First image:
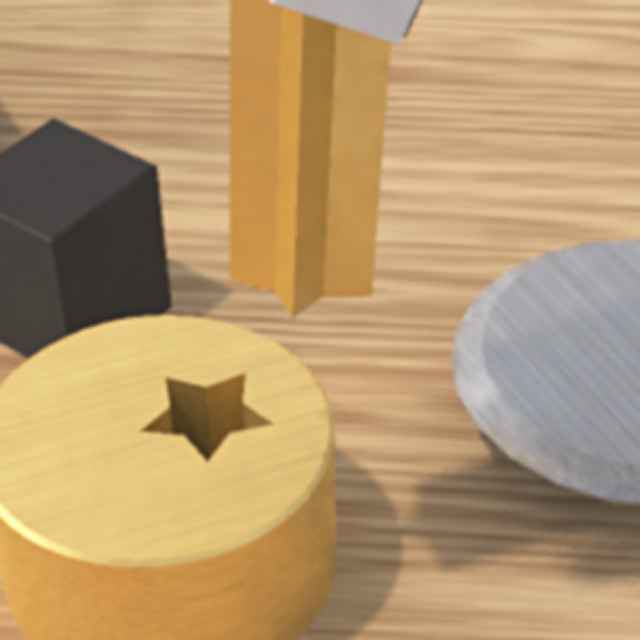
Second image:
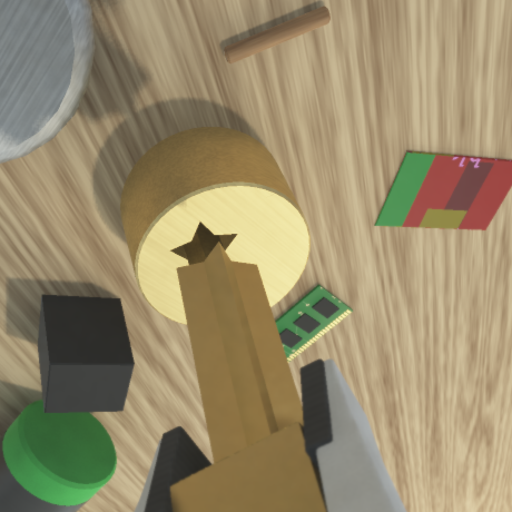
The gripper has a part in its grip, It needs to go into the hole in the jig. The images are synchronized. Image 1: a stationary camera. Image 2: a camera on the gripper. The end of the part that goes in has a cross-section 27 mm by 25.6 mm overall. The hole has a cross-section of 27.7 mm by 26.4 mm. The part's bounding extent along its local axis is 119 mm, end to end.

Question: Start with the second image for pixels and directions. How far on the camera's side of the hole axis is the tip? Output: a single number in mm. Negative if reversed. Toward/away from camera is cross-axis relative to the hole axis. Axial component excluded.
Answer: 21.3

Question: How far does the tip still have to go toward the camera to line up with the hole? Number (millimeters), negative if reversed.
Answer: -21.3

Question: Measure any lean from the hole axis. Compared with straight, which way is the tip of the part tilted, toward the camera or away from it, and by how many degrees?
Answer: Away from the camera, 3°

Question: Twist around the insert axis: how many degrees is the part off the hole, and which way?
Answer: 11°, clockwise

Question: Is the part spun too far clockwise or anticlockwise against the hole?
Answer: clockwise

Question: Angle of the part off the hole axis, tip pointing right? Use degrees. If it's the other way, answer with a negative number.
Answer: 4

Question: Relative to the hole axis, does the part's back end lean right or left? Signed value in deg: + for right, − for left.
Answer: -4

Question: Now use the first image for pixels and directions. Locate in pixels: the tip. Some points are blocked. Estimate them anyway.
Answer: (303,279)

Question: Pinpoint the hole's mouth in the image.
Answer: (206,412)

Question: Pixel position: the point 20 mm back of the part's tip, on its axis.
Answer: (307,188)

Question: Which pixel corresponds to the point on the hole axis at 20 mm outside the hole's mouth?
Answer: (199,339)

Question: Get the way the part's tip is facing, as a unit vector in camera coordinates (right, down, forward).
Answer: [-0.03, 0.72, 0.70]

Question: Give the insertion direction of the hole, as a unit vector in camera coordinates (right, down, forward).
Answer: [0.02, 0.68, 0.74]

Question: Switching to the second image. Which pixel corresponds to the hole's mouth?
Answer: (205,250)

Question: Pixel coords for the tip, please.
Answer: (215,274)

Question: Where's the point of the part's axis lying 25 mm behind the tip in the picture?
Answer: (228,325)

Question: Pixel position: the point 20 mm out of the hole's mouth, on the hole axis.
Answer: (217,284)

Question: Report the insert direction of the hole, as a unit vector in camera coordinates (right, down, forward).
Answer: [-0.28, -0.77, 0.57]

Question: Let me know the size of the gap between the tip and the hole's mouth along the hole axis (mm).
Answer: 37.6

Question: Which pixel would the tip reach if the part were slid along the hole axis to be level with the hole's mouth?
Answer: (192,207)

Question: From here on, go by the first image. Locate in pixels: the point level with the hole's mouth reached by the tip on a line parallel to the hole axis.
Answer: (308,423)
